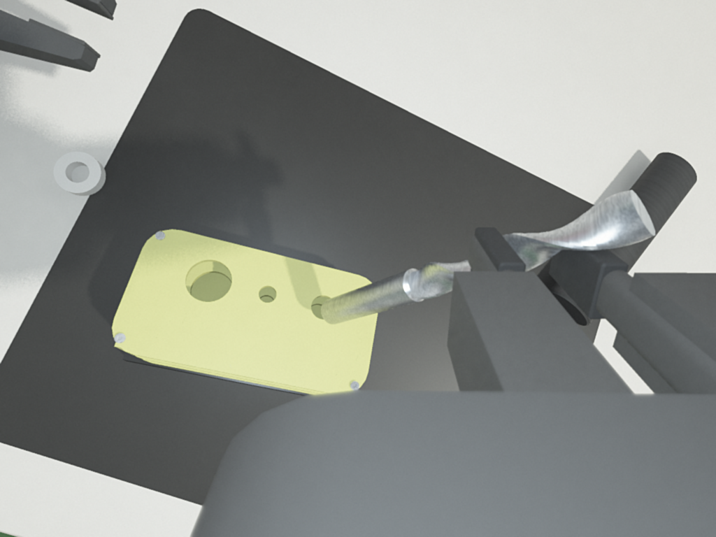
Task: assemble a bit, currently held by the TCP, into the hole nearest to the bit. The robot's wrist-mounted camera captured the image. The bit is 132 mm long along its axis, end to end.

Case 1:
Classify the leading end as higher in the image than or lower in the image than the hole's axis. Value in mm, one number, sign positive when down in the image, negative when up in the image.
+5

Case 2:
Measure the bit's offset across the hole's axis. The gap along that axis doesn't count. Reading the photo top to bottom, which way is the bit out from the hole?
Toward the bottom

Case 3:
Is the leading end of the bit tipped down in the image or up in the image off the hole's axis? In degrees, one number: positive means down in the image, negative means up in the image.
-1

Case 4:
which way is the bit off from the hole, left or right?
right

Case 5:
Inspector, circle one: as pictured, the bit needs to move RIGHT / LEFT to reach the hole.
Left

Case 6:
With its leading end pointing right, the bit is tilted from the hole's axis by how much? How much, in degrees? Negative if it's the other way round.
-21

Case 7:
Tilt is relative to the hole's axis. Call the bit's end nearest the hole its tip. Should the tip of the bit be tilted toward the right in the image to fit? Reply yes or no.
yes

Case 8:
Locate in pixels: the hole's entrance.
x=323, y=307

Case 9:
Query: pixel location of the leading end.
x=330, y=311

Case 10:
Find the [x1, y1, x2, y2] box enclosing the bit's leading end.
[321, 301, 339, 322]

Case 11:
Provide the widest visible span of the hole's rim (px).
25 px

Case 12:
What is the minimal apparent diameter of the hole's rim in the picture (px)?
24 px

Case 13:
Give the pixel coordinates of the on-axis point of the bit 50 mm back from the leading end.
x=401, y=289

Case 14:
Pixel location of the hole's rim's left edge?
x=311, y=306

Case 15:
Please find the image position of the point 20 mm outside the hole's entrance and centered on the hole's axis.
x=330, y=297

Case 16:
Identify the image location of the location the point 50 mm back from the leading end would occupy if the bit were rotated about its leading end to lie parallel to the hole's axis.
x=355, y=281

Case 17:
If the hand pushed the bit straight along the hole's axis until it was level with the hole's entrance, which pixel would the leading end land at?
x=326, y=317
